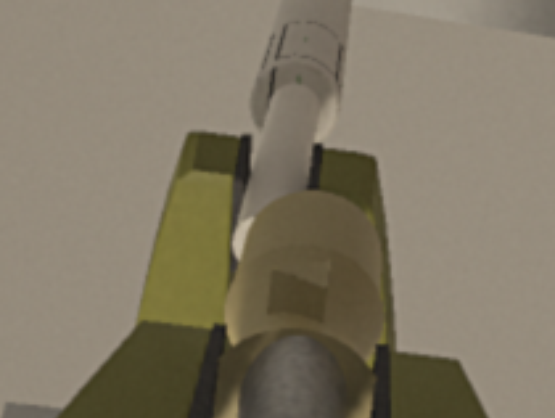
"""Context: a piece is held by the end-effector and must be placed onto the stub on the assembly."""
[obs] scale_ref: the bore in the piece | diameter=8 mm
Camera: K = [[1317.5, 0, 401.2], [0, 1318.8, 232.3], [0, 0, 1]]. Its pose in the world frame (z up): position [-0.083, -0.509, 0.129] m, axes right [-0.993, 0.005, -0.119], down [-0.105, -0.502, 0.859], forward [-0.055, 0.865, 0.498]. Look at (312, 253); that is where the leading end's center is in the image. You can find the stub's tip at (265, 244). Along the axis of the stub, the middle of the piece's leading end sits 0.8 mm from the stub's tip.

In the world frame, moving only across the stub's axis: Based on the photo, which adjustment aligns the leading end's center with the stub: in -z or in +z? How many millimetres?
0.1 mm -z
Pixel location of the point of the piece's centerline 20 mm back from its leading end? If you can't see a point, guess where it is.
(302, 334)
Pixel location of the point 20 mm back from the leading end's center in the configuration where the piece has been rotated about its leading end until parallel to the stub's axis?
(302, 334)
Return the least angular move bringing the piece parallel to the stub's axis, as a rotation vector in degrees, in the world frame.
[0, 0, 0]
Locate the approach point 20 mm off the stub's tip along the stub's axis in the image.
(249, 324)
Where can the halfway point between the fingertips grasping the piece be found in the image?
(298, 367)
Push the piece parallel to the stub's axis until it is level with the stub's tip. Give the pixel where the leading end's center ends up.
(312, 250)
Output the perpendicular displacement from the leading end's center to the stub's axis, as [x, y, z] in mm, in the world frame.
[5.5, 0.0, -0.1]
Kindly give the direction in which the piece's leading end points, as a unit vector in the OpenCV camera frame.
[-0.01, -0.40, 0.92]
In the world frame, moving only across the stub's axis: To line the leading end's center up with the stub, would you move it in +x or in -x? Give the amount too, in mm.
5.5 mm +x
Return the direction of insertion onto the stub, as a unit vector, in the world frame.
[0.00, 0.99, 0.12]
